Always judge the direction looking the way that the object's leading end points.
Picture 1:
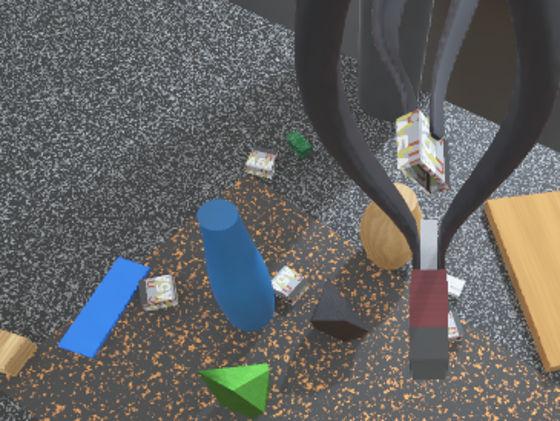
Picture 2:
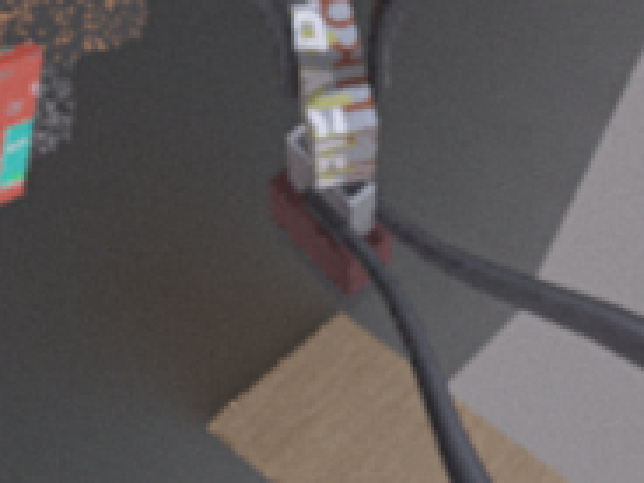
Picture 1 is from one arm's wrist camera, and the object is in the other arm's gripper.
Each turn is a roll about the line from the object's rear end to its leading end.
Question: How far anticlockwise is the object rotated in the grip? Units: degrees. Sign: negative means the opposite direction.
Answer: +11
